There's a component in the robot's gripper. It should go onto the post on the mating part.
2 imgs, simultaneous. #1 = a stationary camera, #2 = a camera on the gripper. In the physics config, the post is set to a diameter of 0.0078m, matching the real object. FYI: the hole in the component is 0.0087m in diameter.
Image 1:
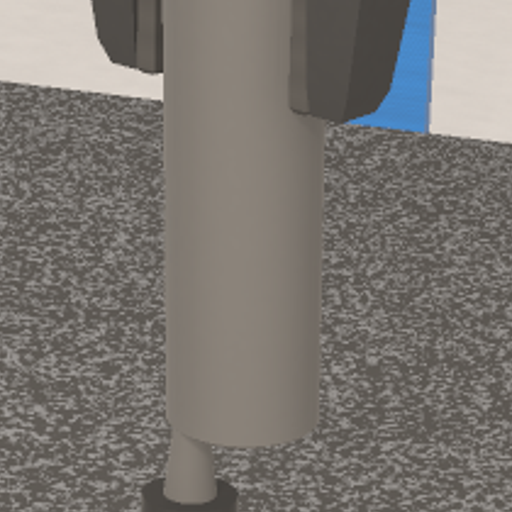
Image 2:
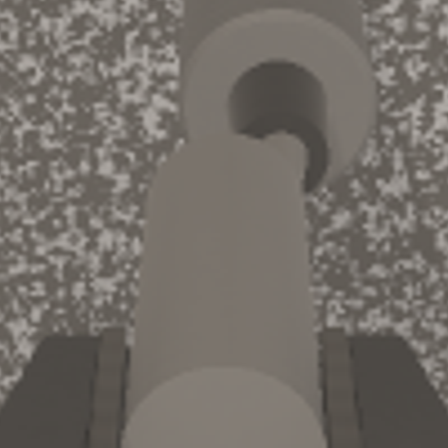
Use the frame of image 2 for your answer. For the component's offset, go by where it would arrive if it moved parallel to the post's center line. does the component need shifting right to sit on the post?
yes
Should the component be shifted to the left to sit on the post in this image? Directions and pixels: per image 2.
No
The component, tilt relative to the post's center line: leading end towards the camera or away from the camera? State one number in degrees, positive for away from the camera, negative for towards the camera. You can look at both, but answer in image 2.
2
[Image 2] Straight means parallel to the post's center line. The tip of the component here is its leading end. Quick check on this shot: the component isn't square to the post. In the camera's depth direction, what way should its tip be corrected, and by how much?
Toward the camera, 2°
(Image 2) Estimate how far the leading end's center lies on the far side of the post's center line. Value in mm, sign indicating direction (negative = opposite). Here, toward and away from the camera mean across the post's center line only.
0.6
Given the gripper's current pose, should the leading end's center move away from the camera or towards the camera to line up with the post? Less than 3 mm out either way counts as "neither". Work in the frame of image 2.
neither
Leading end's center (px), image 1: (243, 419)
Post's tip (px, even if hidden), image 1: (191, 412)
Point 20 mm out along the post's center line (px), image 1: (196, 149)
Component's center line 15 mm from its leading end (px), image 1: (244, 225)
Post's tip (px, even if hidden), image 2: (283, 193)
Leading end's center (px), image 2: (225, 205)
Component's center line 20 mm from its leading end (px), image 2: (224, 330)
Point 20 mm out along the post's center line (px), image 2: (292, 327)
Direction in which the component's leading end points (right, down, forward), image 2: [0.00, -0.42, 0.91]
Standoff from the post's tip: 0.3 mm
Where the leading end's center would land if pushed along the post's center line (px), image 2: (225, 203)
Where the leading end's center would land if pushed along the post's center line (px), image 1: (242, 423)
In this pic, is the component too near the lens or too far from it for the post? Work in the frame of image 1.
Too near
